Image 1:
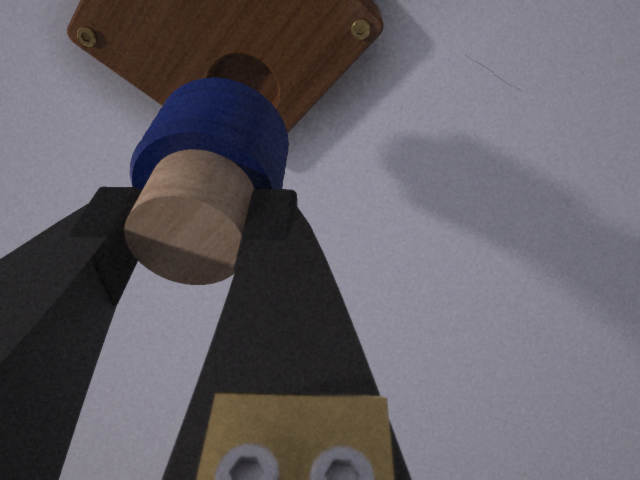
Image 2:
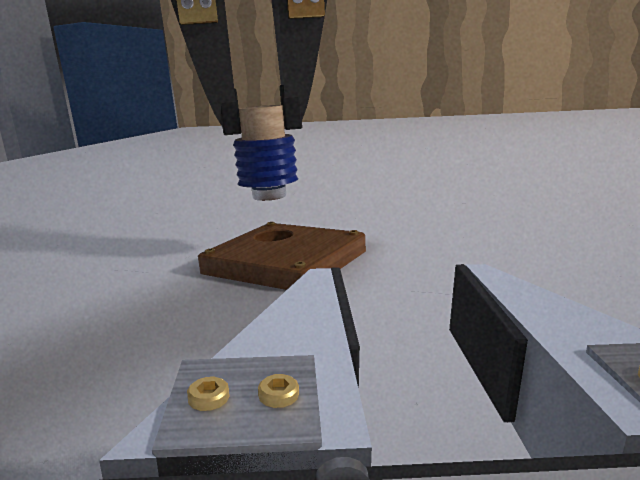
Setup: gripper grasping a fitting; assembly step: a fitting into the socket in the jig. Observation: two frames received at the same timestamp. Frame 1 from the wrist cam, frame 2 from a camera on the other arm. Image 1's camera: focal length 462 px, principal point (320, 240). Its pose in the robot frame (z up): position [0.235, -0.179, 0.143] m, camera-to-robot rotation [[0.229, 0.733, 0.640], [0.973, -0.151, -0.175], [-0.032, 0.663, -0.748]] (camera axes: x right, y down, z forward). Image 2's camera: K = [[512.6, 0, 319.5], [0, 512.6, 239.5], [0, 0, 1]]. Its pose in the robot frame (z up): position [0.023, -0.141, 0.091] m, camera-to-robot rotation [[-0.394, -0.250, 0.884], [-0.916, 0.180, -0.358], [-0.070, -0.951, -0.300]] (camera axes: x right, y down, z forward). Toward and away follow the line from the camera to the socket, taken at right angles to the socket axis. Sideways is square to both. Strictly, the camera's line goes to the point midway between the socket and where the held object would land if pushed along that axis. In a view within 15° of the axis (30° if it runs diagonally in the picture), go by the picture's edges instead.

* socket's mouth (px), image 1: (242, 90)
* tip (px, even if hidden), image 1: (230, 124)
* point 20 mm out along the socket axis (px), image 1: (231, 121)
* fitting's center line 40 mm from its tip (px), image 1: (194, 219)
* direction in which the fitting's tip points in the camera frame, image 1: [0.03, -0.66, 0.75]
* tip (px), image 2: (269, 196)
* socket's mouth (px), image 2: (273, 235)
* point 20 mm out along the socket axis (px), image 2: (269, 200)
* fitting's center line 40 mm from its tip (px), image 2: (262, 121)
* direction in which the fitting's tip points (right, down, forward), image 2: [0.07, 0.95, 0.30]
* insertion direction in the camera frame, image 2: [0.07, 0.95, 0.30]
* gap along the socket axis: 22 mm
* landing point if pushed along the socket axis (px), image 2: (273, 235)
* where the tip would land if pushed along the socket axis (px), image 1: (242, 90)
